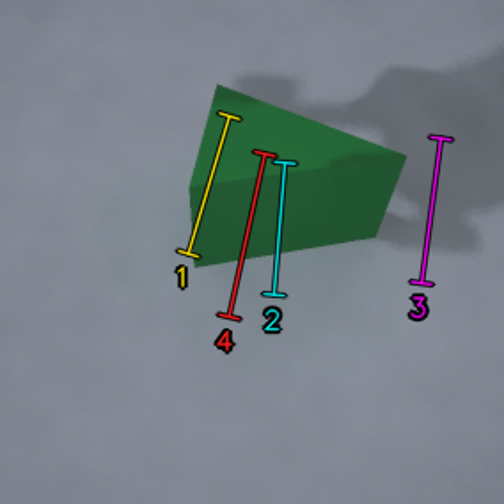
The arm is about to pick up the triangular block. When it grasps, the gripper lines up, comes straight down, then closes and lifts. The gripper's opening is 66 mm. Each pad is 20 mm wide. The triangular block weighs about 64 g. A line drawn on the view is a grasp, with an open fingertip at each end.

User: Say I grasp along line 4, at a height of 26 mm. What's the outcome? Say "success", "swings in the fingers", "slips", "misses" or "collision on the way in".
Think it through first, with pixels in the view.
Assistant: Open fingertips: (229, 316) and (264, 154)
Way in: a finger hits the triangular block at (298, 119).
Answer: collision on the way in
